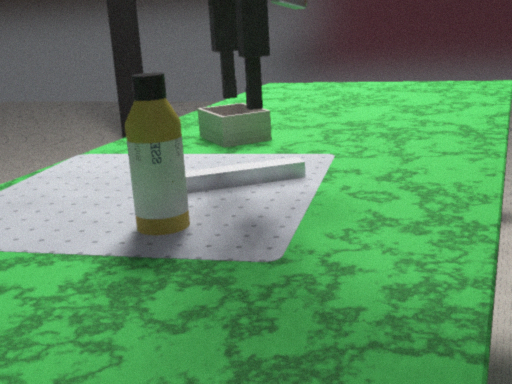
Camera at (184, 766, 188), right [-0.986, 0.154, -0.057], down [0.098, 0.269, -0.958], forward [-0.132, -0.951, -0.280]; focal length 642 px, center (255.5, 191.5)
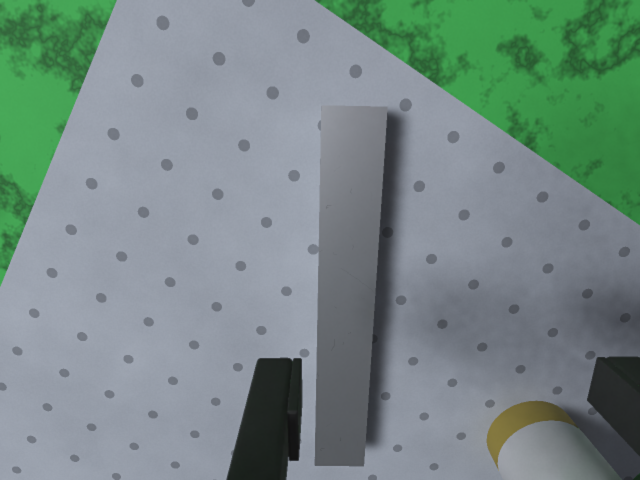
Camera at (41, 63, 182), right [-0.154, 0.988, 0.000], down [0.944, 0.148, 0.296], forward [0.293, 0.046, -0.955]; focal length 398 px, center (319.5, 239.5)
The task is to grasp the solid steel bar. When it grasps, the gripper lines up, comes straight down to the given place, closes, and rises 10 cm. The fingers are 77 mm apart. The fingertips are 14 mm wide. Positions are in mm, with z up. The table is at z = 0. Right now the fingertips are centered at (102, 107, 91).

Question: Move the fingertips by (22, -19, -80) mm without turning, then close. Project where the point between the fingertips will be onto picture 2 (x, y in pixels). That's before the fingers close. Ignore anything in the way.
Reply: (345, 306)

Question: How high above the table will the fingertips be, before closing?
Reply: 11 mm

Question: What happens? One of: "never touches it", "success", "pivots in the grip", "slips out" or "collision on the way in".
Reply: success
